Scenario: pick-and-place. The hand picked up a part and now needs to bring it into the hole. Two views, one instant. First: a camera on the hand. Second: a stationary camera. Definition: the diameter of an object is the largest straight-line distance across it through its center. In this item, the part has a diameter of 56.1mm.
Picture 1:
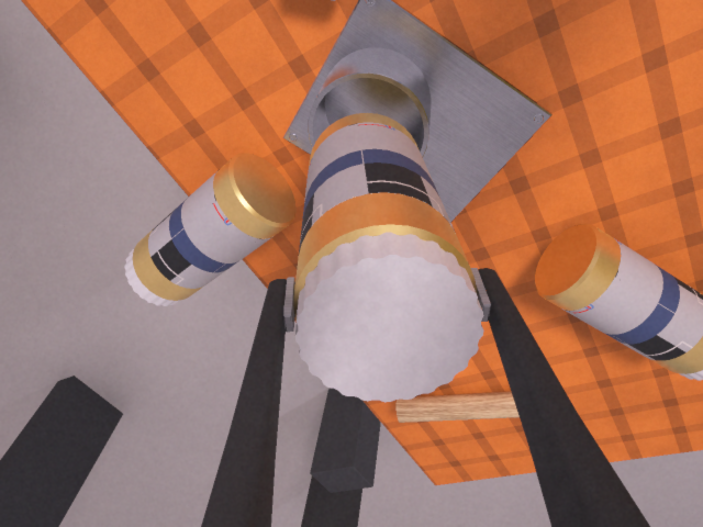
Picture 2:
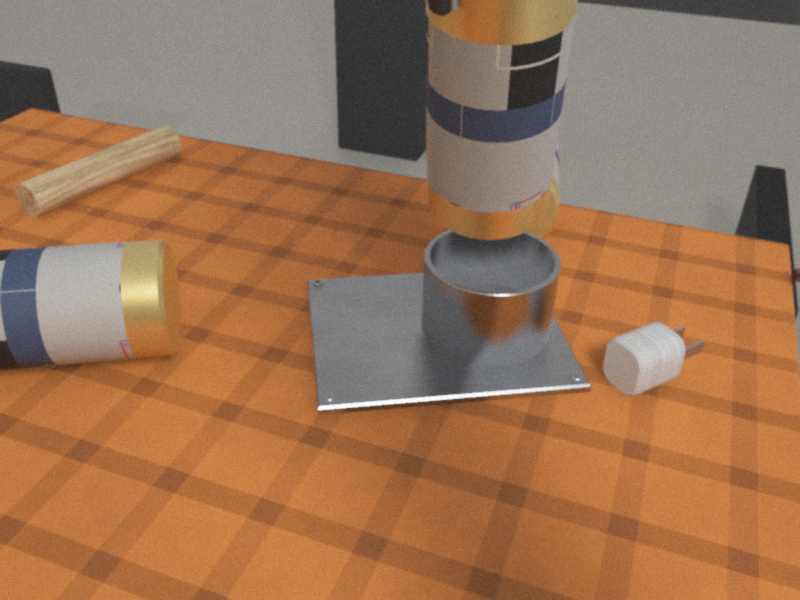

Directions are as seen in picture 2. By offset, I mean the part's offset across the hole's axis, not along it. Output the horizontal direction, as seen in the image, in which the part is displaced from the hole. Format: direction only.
left
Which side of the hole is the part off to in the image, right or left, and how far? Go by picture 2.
Left, 4.9 mm
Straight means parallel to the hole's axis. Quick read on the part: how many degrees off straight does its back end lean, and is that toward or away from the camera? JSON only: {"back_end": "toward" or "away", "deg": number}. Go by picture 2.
{"back_end": "toward", "deg": 13}
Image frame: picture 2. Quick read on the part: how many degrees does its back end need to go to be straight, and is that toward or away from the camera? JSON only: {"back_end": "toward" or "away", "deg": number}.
{"back_end": "away", "deg": 13}
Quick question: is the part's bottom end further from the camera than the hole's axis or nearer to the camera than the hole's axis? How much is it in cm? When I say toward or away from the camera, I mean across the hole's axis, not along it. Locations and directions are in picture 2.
0.15 cm further
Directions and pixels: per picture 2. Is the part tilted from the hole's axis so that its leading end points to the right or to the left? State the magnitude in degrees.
1 deg right
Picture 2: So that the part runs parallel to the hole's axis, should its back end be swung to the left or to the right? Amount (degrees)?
1 deg right
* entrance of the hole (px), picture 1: [367, 134]
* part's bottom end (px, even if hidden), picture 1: [364, 167]
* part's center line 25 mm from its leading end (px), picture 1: [367, 187]
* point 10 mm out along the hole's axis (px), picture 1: [365, 142]
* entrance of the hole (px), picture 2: [492, 257]
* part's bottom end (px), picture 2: [487, 202]
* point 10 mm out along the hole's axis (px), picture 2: [493, 239]
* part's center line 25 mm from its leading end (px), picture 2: [490, 158]
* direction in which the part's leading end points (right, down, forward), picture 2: [0.03, 0.68, 0.73]
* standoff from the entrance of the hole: 2.87 cm
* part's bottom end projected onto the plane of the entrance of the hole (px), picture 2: [482, 254]
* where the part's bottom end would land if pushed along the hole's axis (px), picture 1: [371, 142]
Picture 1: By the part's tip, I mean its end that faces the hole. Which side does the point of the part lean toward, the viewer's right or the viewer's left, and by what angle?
The viewer's left, 8°
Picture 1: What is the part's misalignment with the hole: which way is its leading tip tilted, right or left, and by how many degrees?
Left, 8 degrees
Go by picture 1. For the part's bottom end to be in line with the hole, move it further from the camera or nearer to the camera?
nearer
